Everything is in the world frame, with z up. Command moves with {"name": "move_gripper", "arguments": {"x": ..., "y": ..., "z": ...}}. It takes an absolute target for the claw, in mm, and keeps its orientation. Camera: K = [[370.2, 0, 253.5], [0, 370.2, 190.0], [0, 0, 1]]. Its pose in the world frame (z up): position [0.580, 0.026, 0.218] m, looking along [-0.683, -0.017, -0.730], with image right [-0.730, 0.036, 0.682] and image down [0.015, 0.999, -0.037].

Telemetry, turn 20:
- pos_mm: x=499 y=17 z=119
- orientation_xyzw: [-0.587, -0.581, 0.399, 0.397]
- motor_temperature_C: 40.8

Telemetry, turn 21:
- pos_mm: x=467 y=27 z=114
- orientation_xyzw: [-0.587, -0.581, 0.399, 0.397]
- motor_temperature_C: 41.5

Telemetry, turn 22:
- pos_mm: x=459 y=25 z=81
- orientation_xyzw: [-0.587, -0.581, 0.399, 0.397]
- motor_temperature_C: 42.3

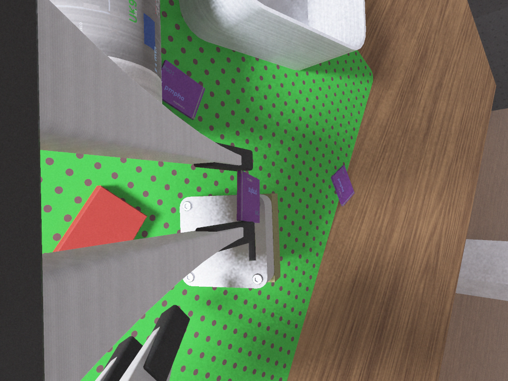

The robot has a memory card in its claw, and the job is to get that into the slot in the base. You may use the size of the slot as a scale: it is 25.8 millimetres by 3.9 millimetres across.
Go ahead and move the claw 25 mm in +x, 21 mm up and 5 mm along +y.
{"name": "move_gripper", "arguments": {"x": 484, "y": 30, "z": 102}}
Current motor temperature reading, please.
42.3 C
